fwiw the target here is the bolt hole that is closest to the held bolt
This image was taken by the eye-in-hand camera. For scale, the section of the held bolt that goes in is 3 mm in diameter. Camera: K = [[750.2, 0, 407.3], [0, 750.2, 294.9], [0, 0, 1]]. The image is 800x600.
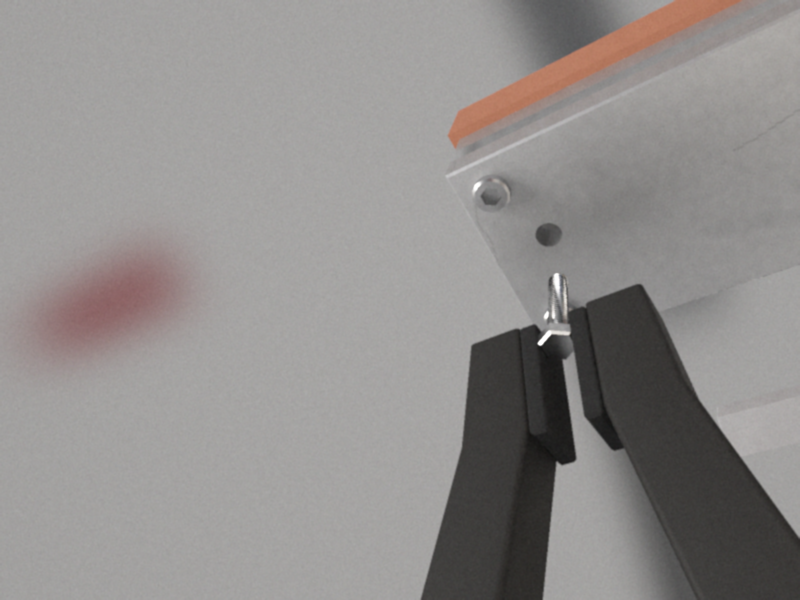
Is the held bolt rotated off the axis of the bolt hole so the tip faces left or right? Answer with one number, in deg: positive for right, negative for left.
-2

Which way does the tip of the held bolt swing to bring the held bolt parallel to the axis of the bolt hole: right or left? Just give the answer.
right

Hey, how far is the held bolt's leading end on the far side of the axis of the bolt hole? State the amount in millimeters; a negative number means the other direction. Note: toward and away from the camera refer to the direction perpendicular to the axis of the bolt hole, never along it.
3.5

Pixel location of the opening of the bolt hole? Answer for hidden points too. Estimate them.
(548, 235)

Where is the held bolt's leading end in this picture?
(558, 281)

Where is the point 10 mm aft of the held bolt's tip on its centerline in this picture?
(558, 318)

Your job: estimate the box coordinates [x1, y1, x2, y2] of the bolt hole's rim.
[535, 223, 562, 246]

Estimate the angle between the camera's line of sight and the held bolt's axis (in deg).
32

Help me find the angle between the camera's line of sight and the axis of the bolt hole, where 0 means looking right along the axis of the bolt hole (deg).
28

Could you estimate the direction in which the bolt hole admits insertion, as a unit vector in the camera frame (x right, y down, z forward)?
[0.20, -0.54, 0.82]

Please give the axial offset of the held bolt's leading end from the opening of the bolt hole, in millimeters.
7.9

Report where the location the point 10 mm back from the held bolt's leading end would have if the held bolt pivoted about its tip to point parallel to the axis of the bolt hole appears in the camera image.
(555, 318)

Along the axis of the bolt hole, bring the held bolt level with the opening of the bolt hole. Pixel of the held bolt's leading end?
(560, 255)
